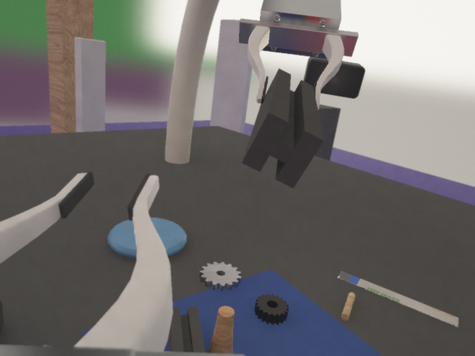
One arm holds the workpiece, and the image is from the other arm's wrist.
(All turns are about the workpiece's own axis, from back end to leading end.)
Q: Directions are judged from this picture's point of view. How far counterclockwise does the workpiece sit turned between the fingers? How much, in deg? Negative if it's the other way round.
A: -19
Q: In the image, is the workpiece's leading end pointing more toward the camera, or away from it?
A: toward
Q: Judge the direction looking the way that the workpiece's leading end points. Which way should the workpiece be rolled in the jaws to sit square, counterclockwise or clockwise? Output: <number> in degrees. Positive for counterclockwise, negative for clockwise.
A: -19
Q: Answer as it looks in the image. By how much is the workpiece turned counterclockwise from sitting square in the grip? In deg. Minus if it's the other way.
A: -19
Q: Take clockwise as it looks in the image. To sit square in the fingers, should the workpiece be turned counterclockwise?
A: yes
